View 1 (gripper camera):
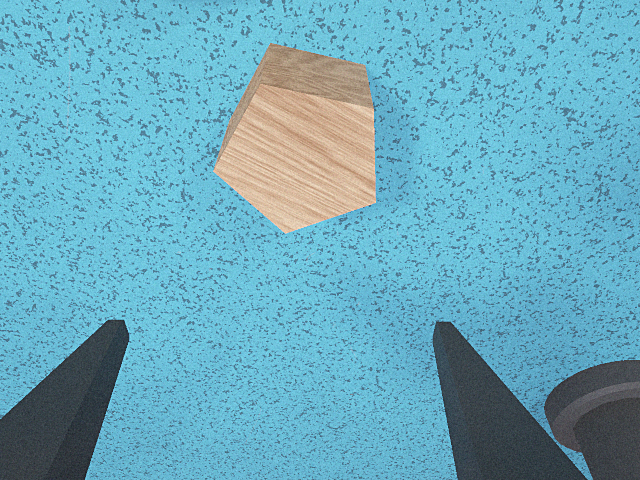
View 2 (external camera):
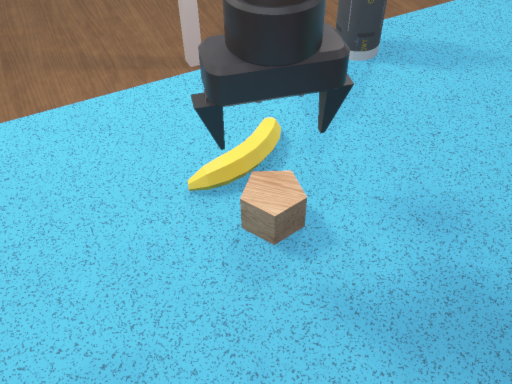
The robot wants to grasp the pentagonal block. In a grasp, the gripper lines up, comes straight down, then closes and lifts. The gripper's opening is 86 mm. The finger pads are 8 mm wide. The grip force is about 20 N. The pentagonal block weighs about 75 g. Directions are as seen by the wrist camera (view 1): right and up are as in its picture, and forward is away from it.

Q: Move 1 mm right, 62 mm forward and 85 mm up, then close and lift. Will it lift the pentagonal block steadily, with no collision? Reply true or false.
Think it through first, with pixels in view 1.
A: Open fingertips: [189, 88] and [402, 91]
Their height above the table: 16 mm
Way in: clear.
The fingers overlap it by 28 mm from their tips.
Width at the pads: 52 mm
Once gripped, the pads press on it about 20° from head-on.
Weight: about 75 g
Center of mass: [303, 137], 18 mm horizontally from the middle of where it's gripped
The pads can hold that.
Answer: true

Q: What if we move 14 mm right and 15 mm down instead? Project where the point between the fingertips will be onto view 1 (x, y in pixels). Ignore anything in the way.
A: [329, 383]

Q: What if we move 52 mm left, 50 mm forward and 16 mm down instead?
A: [152, 348]

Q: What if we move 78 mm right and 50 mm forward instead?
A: [495, 305]

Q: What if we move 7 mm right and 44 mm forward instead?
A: [308, 307]
